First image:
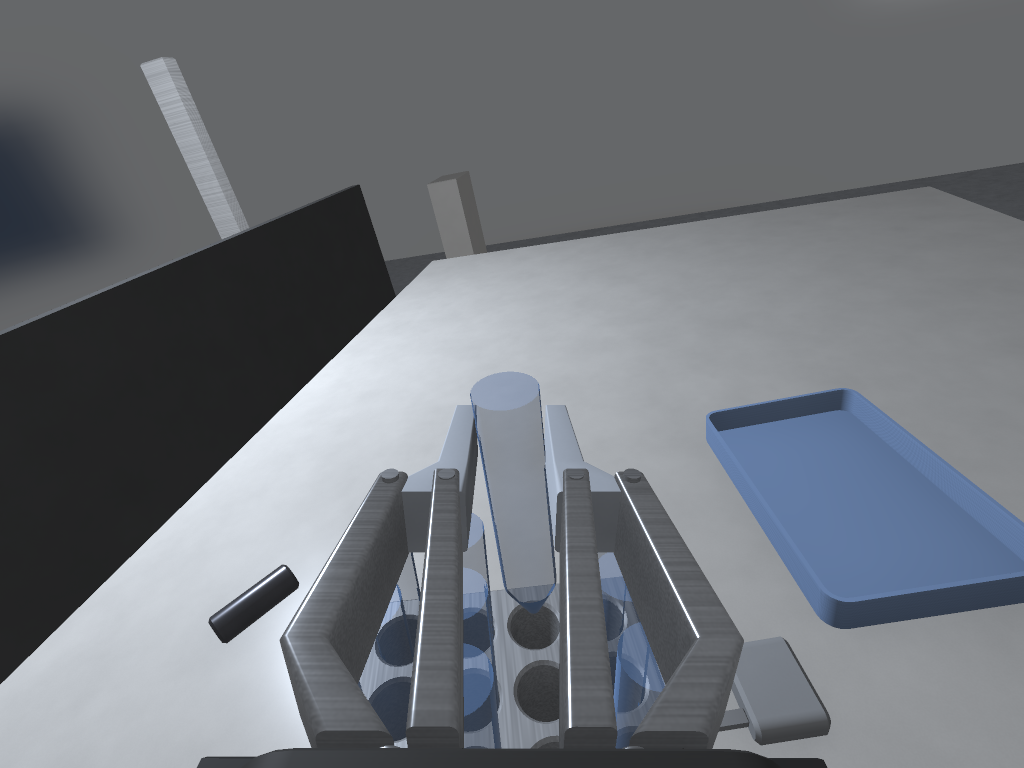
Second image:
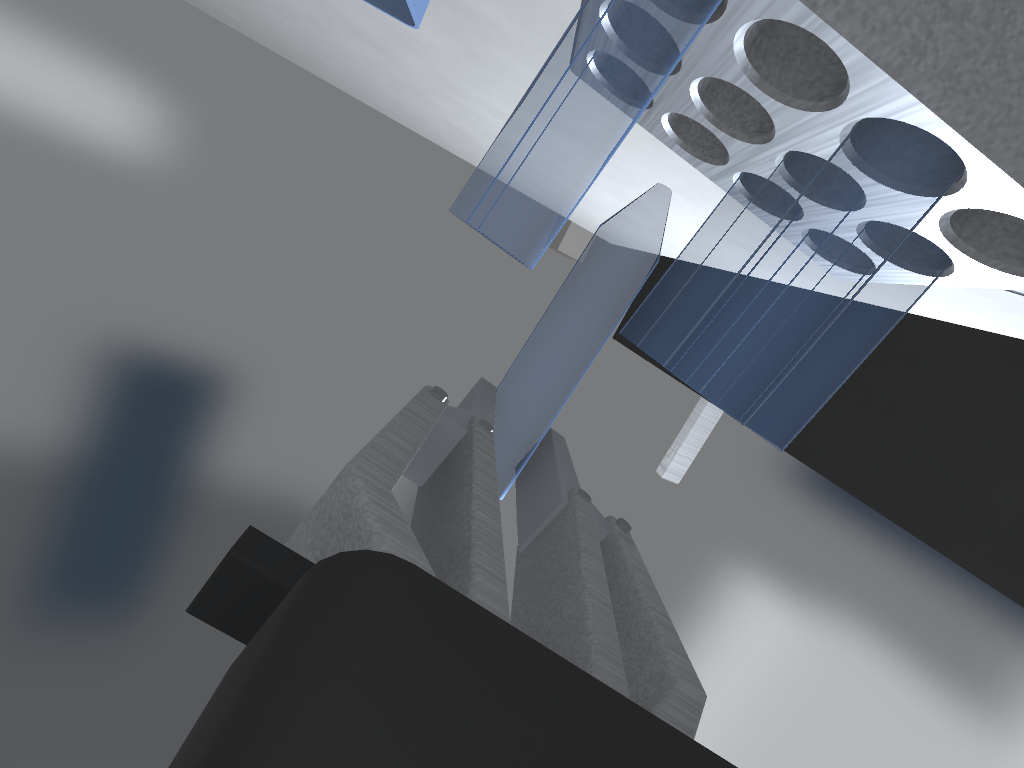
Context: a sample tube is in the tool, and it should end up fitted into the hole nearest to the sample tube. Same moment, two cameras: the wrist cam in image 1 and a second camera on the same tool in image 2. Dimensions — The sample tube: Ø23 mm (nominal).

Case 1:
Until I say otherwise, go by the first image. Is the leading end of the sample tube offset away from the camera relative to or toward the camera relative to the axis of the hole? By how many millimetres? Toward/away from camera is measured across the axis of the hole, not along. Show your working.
The first image: tip at (533, 607), hole at (534, 624)
The second image: tip at (664, 188), hole at (694, 140)
Let g be the gap along the axis, d the offset away from the first image's camera, and s the offset to the right in the first image
s ≈ -0.3 mm
In the first image it looks 6.7 mm out along the axis: 0.59 g + 0.81 d = 6.7
In the second image it looks 16.0 mm out along the axis: 0.94 g + 0.32 d - 0.07 s = 16.0
Solving: g = 18.9 mm, d = -5.5 mm
=> toward, 5.5 mm

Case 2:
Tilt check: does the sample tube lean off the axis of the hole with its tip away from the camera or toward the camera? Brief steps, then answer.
If it were straight, the sample tube would be seen about 38° from end-on
It's seen about 34° from end-on
Its back end leans 38 - 34 = 4° toward the camera, so its tip points away from the camera
=> away

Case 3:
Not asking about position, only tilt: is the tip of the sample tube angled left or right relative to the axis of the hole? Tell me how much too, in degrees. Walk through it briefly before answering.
Tip at (533, 607)
50 mm back along its center line: (523, 531)
If it were straight, that would be at (530, 524)
The difference has a component of 6.9 px left
At about 2.49 px/mm, that's 6.9 / 2.49 = 2.8 mm
Its back end leans asin(2.8 / 50) = 3° that way, so its tip points right
=> right, 3°

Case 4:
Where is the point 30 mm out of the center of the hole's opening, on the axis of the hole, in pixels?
(533, 580)

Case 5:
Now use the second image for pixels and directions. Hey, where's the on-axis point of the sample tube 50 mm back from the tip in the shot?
(580, 318)

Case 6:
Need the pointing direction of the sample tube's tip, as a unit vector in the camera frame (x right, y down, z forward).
[0.53, -0.84, -0.14]

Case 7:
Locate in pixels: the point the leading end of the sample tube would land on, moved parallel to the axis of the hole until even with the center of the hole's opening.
(701, 137)

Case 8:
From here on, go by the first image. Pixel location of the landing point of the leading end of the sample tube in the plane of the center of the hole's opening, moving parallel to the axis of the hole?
(534, 634)
